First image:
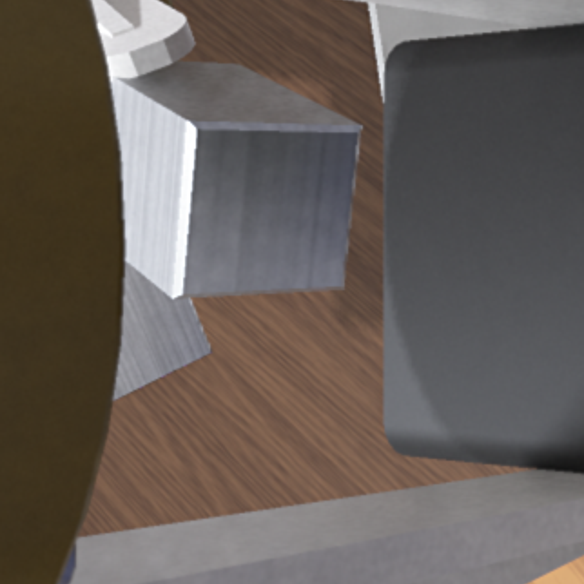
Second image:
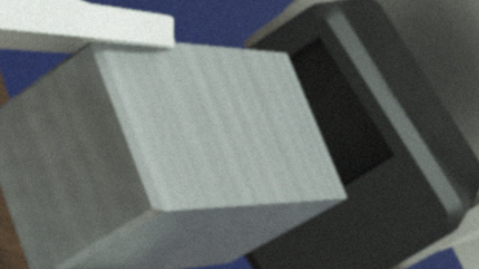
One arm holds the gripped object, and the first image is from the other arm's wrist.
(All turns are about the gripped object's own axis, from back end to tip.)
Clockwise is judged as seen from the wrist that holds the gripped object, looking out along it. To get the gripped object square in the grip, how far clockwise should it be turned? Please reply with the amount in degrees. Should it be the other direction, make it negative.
25
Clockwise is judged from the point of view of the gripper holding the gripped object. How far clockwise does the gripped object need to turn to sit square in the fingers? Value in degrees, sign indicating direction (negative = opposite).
25
